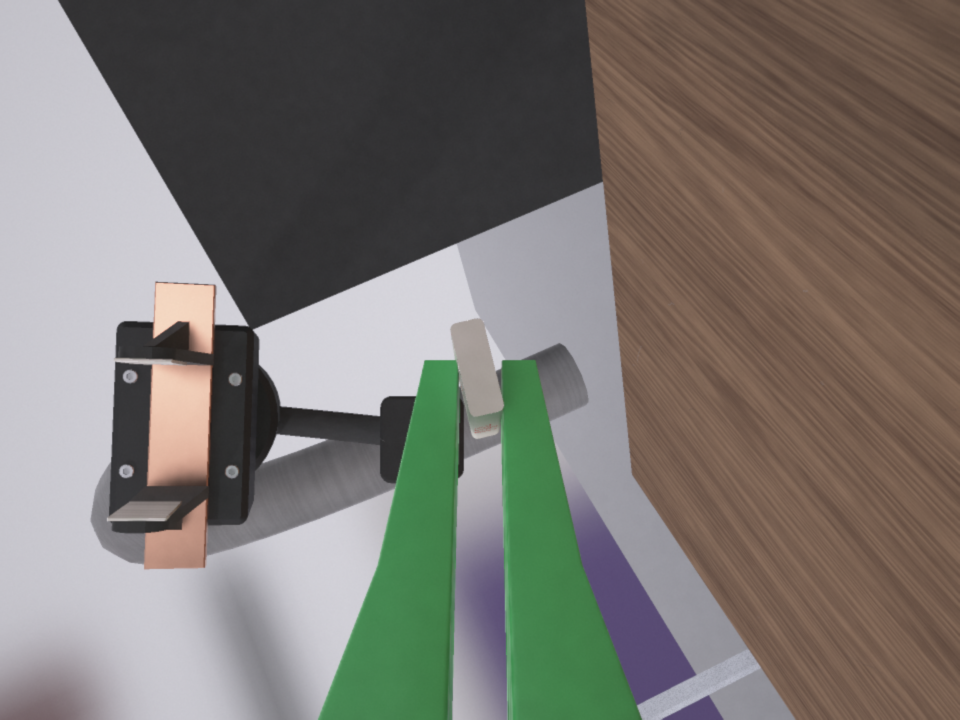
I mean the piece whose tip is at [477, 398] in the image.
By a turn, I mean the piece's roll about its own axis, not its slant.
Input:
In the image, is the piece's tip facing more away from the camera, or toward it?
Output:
Away
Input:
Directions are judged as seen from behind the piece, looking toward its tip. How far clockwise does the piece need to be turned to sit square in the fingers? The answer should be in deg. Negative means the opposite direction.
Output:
13
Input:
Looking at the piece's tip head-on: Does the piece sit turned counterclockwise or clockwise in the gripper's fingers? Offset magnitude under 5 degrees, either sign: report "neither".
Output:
Clockwise
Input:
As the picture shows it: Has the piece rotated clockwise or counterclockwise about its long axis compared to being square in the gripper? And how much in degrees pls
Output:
13 degrees counterclockwise
